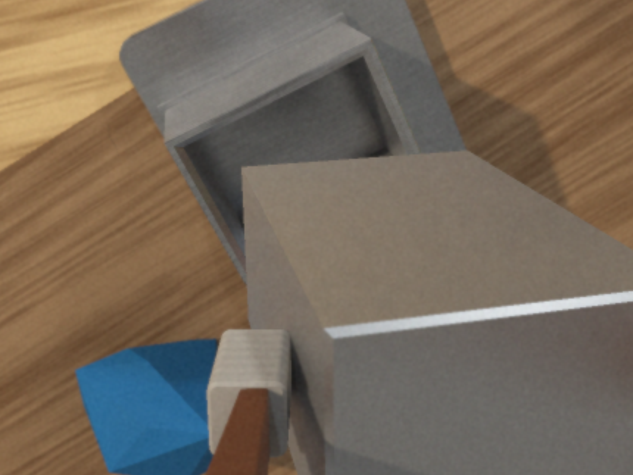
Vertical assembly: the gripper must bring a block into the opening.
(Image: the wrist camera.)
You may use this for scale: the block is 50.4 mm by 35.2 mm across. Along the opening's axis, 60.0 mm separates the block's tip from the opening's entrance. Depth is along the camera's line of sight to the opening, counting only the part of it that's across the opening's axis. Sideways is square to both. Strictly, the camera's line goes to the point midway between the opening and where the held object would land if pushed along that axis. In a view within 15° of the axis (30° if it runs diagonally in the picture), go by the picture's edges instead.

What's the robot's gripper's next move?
Tilt the block's back end 3.1° to the left, pivoting on its tip. Twist it 24.7° anticlockwise, as seen from its back end. Then guide it straight in.
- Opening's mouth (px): [306, 166]
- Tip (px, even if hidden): [357, 233]
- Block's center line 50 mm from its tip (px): [439, 337]
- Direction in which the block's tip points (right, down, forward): [-0.23, -0.30, 0.92]
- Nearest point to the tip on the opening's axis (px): [348, 242]
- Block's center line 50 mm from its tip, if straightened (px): [424, 344]
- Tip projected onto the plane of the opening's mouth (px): [312, 159]
